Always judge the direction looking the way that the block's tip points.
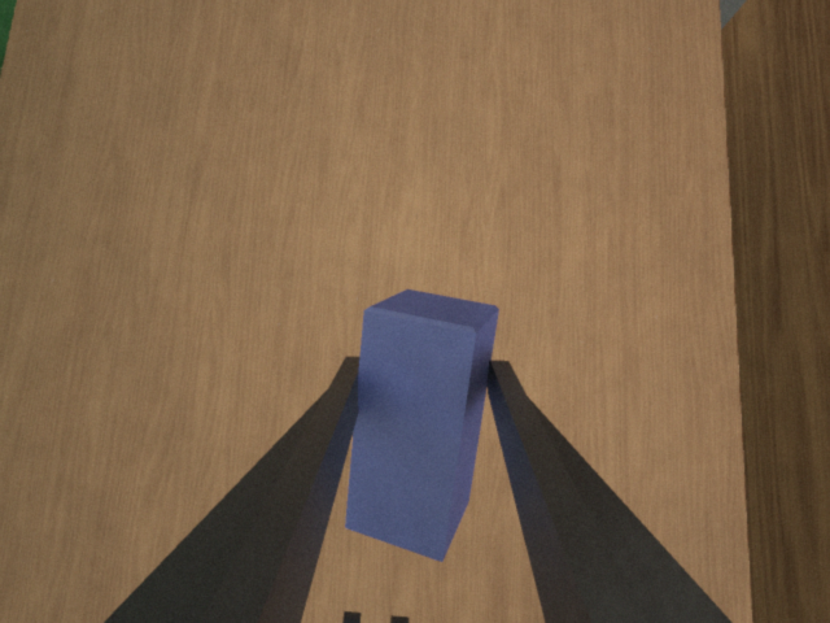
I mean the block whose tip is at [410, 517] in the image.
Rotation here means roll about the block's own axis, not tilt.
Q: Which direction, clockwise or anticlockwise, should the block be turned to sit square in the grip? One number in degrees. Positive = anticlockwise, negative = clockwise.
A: 18

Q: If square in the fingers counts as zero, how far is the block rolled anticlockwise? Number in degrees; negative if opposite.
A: -18

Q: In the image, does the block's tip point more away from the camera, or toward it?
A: Away
